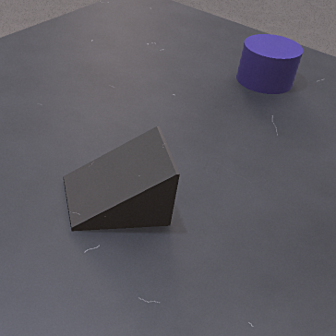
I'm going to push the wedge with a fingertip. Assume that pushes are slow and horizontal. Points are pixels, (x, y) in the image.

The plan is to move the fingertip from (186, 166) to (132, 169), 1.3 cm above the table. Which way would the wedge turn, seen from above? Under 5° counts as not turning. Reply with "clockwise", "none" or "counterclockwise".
counterclockwise
